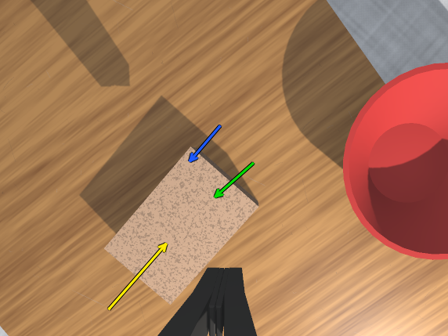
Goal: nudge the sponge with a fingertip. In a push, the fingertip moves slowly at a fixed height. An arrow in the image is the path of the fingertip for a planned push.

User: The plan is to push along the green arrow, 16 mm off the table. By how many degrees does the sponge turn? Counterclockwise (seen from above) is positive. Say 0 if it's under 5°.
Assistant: 0
